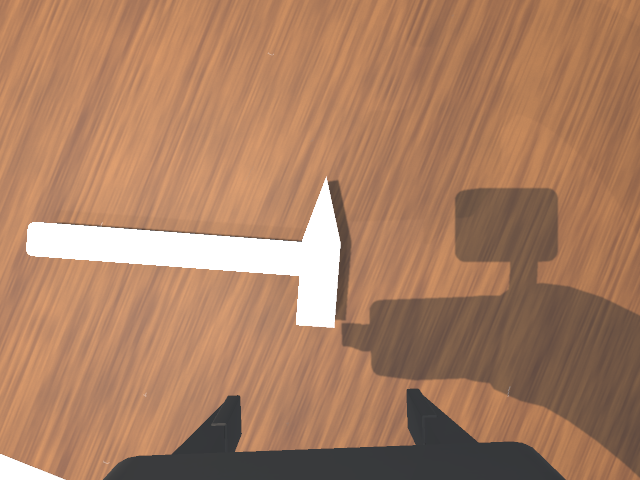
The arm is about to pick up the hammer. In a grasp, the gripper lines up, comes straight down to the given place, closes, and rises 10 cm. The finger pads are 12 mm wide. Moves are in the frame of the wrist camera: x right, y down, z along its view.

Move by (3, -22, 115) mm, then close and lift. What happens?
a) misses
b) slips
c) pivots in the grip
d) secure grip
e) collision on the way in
d

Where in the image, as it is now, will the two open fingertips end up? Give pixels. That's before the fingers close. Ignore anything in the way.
(280, 304) and (372, 301)
